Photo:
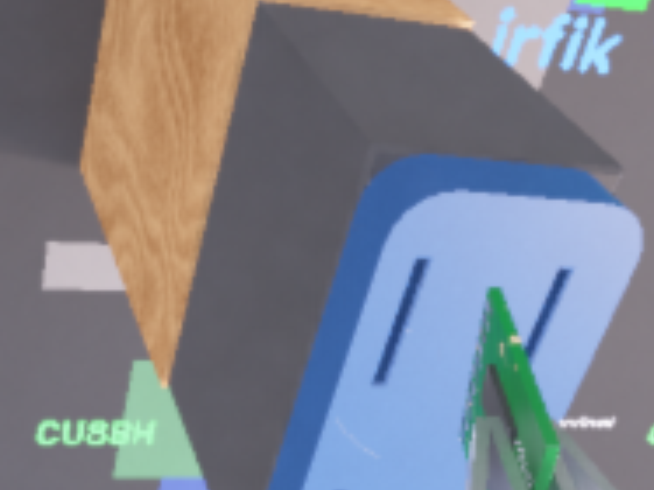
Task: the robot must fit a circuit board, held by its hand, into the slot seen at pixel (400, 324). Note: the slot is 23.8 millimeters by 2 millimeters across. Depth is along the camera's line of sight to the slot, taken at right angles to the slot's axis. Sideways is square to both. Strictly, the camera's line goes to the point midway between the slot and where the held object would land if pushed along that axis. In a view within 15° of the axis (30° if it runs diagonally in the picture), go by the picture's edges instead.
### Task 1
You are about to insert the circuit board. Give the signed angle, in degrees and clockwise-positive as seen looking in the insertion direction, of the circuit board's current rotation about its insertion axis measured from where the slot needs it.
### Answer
-11°
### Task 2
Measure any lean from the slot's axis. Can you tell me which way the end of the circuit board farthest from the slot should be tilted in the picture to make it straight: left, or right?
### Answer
Right
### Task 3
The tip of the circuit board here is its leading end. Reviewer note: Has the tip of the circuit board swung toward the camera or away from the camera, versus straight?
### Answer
The tip has swung 9° away from the camera.
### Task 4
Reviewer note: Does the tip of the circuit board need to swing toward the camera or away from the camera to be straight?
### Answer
The tip needs to swing 9° toward the camera.
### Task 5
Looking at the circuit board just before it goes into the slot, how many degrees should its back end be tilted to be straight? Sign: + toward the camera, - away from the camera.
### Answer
-9°
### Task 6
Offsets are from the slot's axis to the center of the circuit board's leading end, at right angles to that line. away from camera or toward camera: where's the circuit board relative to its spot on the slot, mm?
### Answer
toward camera, 14.9 mm
